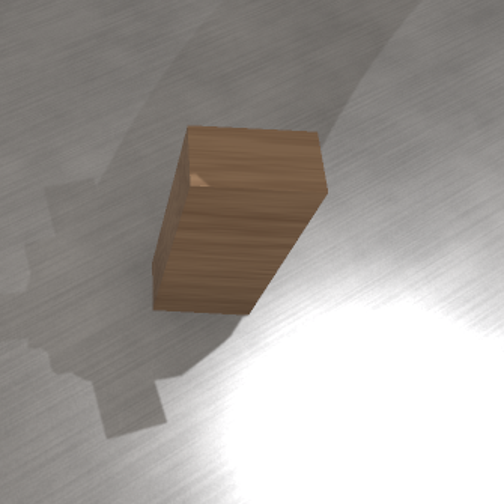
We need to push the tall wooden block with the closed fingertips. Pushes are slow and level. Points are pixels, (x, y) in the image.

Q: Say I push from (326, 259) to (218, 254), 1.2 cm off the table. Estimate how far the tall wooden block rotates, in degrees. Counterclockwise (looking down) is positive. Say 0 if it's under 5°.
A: 21
